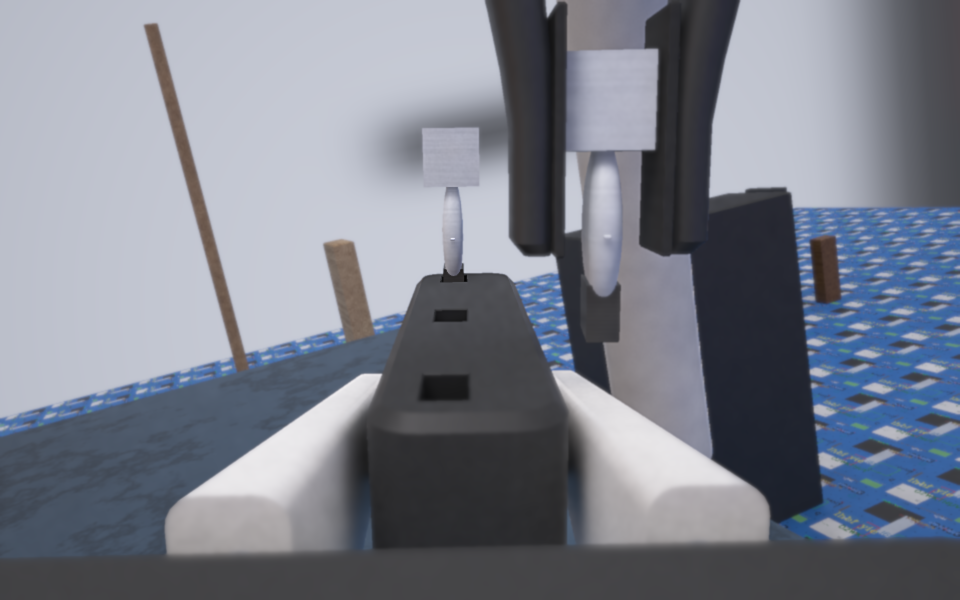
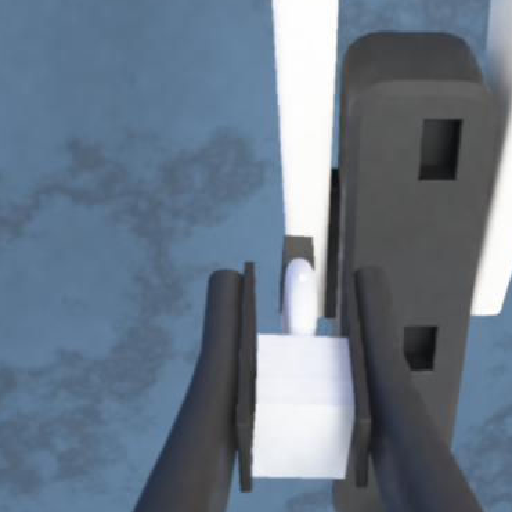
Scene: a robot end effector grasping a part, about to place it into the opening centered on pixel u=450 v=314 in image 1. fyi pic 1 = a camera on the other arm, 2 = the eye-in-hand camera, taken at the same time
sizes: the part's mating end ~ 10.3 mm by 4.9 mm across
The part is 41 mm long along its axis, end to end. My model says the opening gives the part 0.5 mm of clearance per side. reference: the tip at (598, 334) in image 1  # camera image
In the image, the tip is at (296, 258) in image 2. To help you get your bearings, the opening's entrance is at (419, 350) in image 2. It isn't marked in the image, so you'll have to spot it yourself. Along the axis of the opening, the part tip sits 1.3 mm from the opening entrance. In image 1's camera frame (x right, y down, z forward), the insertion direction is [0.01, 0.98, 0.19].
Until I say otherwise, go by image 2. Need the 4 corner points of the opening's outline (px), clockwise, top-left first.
(405, 327), (437, 326), (432, 371), (401, 372)

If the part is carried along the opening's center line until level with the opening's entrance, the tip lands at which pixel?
(295, 254)

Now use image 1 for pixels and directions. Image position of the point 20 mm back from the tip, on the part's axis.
(601, 204)

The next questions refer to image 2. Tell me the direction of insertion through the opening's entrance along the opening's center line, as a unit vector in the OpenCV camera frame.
[-0.07, -0.54, 0.84]

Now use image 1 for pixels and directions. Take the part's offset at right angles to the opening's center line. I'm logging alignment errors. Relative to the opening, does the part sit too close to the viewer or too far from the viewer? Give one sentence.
It sits too close to the viewer.

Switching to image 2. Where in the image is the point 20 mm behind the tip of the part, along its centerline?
(298, 336)

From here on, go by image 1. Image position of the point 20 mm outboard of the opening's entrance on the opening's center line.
(448, 206)

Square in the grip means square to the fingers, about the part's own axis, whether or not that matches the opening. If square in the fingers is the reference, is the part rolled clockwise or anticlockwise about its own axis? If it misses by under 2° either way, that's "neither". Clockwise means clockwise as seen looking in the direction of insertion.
clockwise

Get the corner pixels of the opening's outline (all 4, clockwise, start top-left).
(436, 309), (466, 308), (467, 321), (433, 321)

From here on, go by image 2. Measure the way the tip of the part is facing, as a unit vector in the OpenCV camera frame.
[-0.07, -0.54, 0.84]

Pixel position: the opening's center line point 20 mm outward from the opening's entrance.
(435, 430)

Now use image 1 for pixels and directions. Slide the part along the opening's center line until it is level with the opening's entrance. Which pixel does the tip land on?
(598, 342)

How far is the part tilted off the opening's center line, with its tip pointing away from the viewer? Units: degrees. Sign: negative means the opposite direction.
0

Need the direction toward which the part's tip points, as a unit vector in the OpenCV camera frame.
[0.01, 0.98, 0.19]

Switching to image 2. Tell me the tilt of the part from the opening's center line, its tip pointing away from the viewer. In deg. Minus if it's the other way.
0
